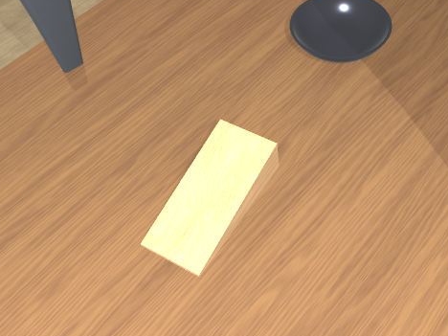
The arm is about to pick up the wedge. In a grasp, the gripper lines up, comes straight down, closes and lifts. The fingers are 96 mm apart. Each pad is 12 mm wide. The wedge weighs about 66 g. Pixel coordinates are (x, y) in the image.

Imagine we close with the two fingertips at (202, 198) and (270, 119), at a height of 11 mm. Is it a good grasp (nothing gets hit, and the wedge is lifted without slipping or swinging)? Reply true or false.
false
